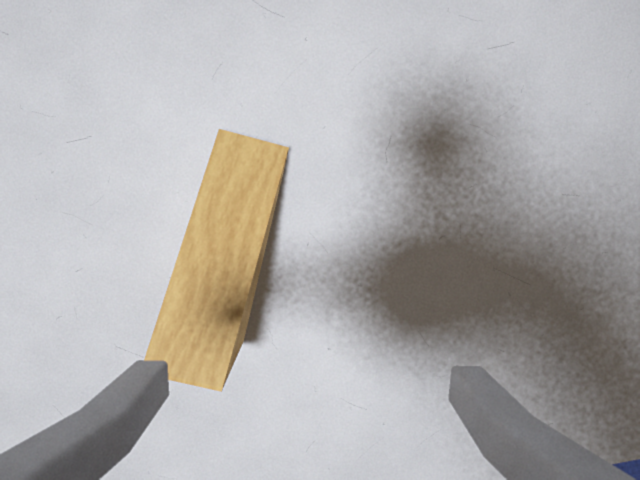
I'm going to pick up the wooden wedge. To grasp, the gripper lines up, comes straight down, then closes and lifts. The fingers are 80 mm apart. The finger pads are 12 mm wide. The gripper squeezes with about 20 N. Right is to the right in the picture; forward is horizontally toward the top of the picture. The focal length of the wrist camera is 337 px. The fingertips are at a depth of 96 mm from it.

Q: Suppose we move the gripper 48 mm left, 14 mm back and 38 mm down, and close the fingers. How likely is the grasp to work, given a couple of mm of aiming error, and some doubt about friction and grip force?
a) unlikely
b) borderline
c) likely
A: b

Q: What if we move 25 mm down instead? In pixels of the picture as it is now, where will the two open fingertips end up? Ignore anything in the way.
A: (199, 338) and (422, 342)

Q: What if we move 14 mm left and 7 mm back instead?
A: (121, 402) and (400, 406)

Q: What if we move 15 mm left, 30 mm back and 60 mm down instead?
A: (195, 363) and (364, 366)
